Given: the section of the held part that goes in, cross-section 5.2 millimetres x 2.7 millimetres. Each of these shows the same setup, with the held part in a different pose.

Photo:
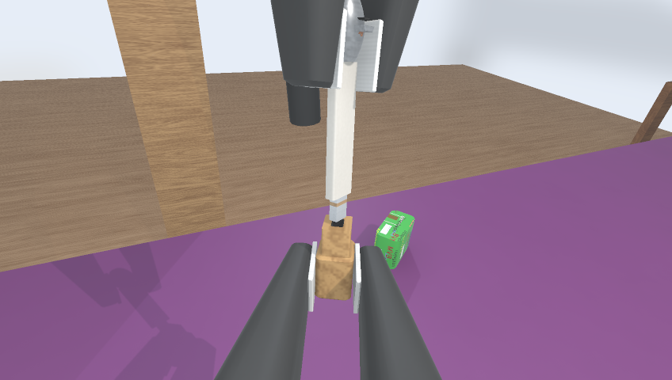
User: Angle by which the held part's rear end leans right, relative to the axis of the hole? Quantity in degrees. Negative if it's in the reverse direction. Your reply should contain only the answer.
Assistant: -1
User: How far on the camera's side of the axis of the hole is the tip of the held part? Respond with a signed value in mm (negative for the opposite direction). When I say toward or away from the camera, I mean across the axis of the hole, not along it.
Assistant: 0
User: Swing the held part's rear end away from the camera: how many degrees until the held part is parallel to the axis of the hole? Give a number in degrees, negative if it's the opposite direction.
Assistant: 1

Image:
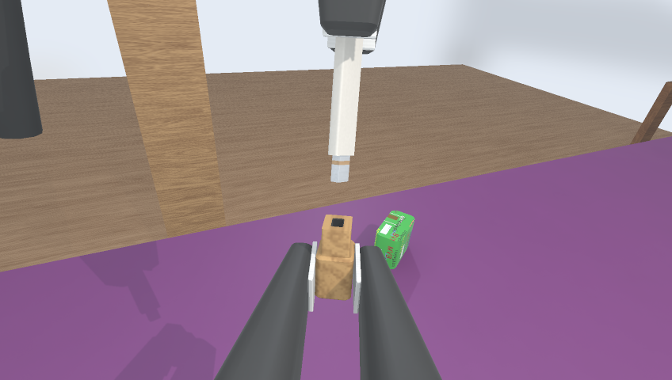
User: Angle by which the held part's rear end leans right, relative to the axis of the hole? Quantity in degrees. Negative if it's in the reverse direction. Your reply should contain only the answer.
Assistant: 1
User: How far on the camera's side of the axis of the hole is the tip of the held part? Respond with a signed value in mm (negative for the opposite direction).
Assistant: 1
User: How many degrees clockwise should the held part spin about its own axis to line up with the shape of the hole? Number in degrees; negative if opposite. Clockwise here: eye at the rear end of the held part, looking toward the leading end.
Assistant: -30
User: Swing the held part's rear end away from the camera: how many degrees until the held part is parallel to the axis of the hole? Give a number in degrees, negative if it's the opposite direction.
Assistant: -10

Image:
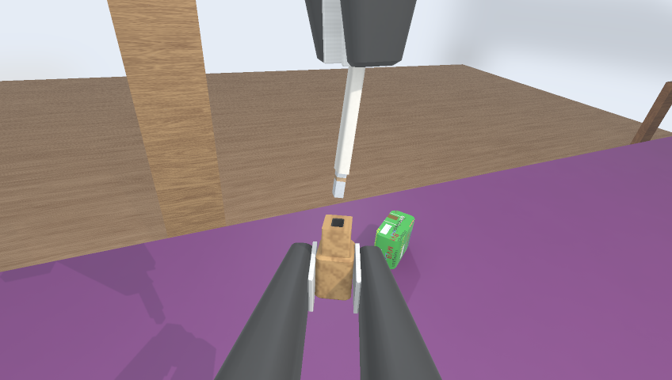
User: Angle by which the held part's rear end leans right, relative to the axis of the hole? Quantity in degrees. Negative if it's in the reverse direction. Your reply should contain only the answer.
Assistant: 5
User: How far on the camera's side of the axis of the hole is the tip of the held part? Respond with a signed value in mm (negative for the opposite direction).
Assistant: -1
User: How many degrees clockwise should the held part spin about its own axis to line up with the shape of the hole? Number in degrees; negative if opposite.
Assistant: 12
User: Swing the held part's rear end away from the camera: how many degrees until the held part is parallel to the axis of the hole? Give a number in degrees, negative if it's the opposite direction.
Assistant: -6

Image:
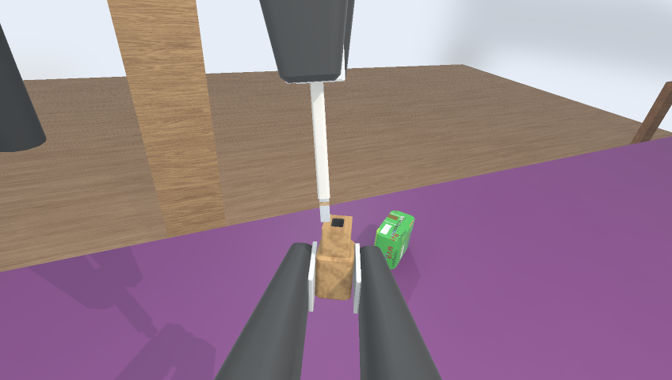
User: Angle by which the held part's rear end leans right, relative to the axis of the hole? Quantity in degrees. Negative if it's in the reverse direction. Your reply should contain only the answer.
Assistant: -6
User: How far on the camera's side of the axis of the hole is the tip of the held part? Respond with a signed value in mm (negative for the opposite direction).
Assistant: 5
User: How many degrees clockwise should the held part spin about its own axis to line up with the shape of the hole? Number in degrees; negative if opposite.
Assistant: 7
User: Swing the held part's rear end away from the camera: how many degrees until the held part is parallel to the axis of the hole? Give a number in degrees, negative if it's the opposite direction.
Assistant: -3

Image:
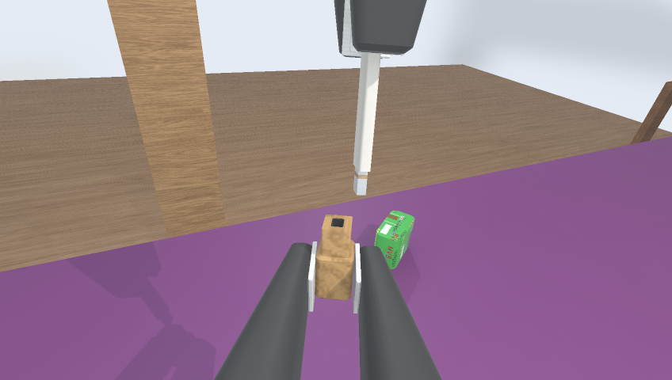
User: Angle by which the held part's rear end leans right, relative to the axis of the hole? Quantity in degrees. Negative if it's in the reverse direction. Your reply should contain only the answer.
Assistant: 0
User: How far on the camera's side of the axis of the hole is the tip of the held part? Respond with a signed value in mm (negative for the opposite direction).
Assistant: 0
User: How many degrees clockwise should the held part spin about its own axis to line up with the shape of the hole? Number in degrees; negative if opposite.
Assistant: 13
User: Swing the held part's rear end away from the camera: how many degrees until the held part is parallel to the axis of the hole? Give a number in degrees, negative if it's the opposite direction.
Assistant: -2

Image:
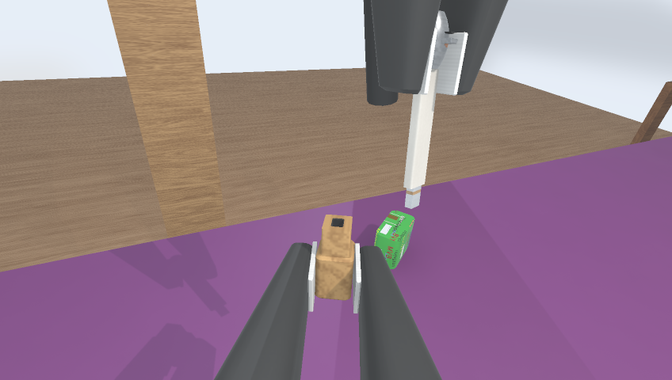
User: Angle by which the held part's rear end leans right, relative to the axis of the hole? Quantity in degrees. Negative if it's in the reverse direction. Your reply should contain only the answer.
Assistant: -1
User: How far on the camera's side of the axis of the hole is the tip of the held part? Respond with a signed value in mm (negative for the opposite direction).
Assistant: -18
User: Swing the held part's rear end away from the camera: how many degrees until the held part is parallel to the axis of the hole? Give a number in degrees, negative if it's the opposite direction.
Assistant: -1

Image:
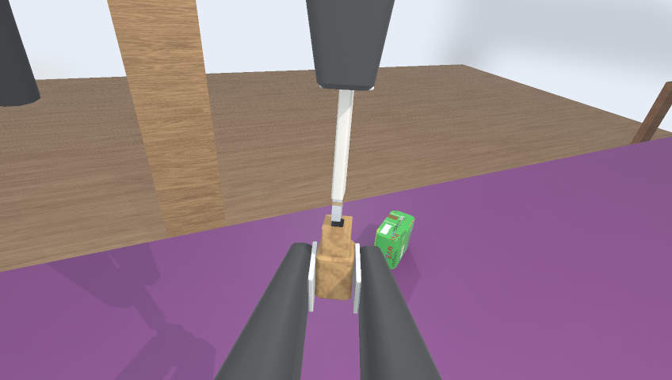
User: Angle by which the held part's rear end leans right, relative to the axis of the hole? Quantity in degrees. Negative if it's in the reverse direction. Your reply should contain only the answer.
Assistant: 1
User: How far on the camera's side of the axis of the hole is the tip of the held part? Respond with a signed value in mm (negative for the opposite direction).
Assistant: 1
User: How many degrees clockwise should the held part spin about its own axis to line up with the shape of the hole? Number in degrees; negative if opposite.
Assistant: -2
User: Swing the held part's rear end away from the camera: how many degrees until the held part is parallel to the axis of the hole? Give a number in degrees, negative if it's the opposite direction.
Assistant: -2
